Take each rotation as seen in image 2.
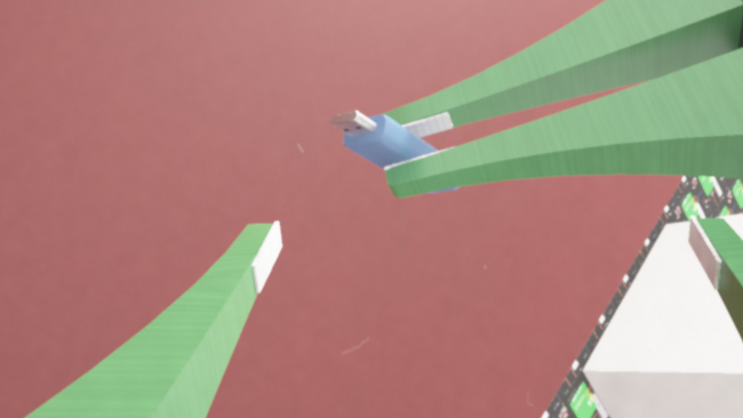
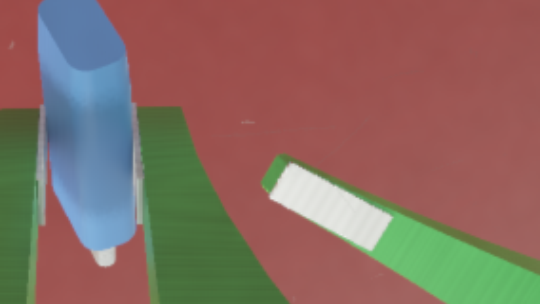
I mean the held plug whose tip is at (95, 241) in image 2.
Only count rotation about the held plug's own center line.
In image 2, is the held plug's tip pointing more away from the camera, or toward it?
away
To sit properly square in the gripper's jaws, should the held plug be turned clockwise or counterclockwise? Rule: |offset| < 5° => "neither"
clockwise
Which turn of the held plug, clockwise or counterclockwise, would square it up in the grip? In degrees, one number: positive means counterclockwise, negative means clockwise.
-23
